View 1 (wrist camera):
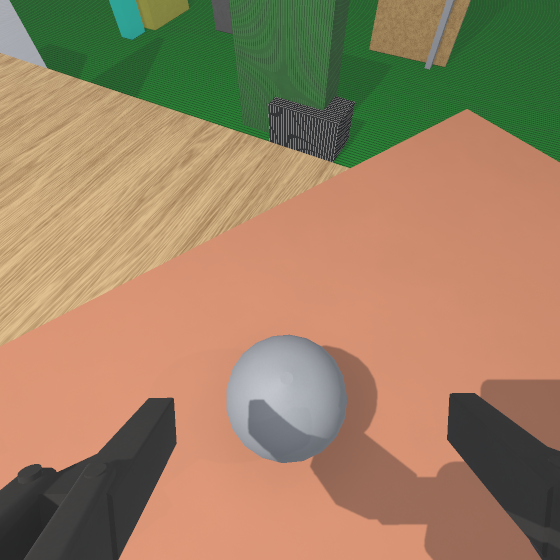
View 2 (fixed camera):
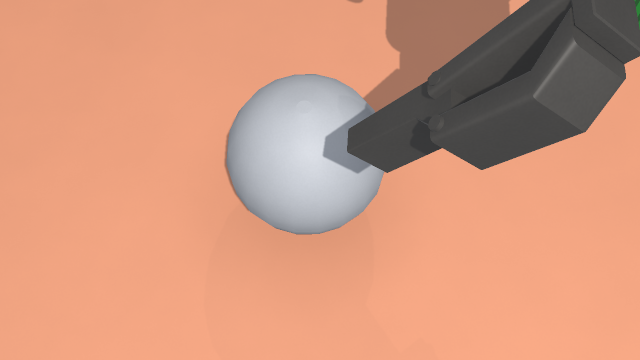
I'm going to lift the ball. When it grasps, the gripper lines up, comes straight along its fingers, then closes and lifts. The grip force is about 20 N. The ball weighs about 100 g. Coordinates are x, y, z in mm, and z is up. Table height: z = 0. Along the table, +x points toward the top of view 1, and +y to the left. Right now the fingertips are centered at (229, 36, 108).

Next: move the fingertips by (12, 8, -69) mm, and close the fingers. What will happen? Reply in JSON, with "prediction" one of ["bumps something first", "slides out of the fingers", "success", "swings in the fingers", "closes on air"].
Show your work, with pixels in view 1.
Open fingertips: (198, 421) and (374, 418)
Their height above the table: 38 mm
Way in: clear.
The fingers overlap it by 22 mm from their tips.
Width at the pads: 63 mm
Once gripped, the pads press on it about 20° from head-on.
Weight: about 100 g
Center of mass: (286, 395)
The pads can hold that.
Answer: {"prediction": "success"}

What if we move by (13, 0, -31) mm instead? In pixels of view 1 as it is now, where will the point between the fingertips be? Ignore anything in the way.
(305, 402)

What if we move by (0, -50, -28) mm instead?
(425, 431)

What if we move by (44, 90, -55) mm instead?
(140, 354)
